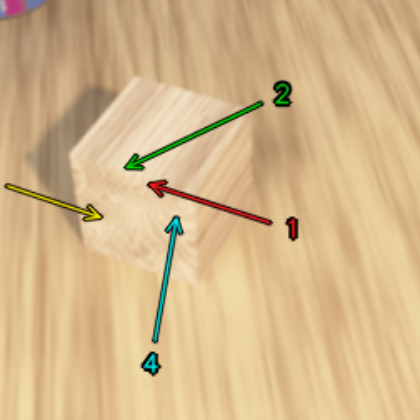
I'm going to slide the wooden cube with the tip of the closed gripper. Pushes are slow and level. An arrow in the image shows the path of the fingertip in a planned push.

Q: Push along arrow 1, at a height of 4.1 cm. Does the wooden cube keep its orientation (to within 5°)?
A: No.
